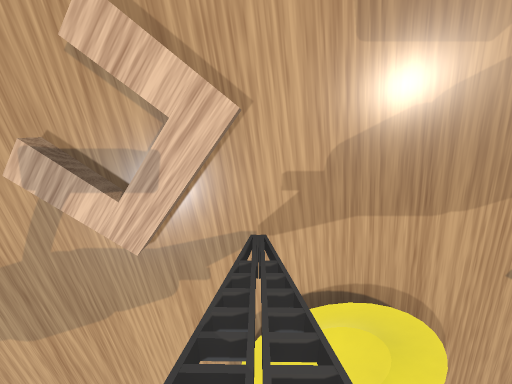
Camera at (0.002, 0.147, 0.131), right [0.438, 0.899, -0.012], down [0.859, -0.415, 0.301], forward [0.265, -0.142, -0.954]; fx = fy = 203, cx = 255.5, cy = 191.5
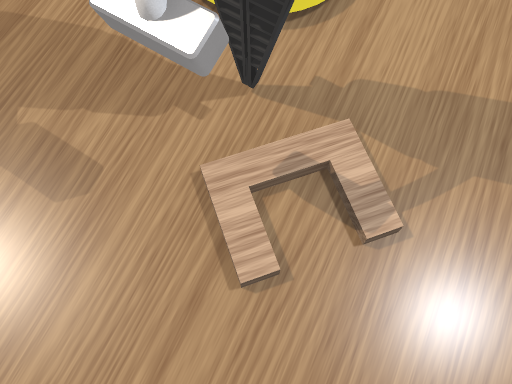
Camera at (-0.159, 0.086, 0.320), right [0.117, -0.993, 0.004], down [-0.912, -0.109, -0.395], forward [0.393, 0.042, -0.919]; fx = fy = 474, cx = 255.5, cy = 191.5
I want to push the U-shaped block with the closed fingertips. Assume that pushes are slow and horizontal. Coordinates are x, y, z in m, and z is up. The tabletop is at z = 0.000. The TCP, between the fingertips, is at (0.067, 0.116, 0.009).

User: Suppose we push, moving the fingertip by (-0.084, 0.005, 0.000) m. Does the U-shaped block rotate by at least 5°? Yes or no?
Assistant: Yes
